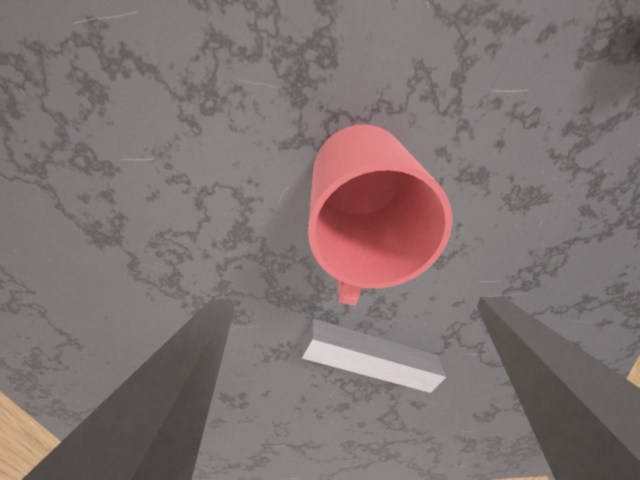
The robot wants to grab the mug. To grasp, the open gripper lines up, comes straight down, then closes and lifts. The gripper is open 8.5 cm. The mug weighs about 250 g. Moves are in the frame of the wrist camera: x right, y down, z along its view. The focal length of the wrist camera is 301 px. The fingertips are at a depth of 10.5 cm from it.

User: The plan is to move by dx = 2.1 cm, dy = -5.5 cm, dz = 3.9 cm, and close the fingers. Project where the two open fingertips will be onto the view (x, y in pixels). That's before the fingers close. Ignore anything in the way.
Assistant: [299, 171] and [479, 167]

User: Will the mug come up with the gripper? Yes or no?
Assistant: No

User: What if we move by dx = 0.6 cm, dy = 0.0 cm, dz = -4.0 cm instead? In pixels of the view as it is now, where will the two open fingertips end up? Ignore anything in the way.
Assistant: [206, 343] and [602, 339]

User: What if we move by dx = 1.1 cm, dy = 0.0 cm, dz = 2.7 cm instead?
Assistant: [275, 291] and [470, 289]
